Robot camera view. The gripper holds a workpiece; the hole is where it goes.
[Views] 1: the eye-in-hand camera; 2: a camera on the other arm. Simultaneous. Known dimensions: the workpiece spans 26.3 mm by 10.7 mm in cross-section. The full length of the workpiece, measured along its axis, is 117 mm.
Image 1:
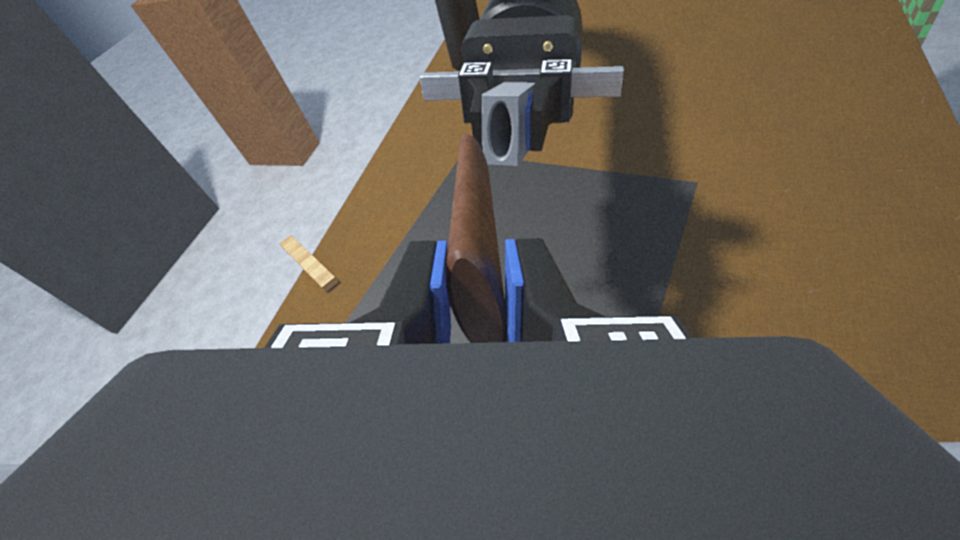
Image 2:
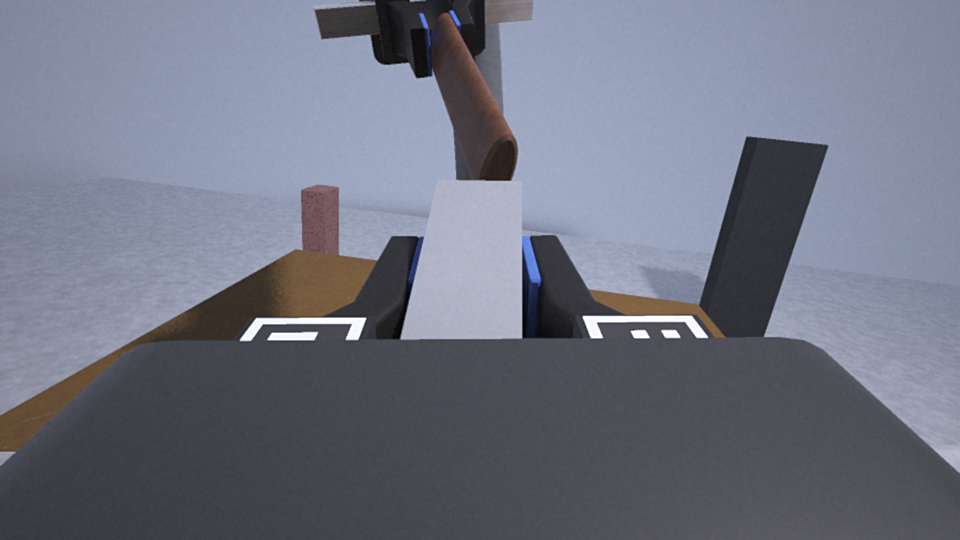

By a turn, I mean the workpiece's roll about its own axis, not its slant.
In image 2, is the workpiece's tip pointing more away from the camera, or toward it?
toward
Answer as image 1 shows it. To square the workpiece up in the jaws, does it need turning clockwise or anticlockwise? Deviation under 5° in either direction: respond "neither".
clockwise
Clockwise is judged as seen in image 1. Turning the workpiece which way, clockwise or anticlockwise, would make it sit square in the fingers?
clockwise
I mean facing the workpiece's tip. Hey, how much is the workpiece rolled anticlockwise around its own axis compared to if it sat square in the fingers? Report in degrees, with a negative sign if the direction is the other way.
-16
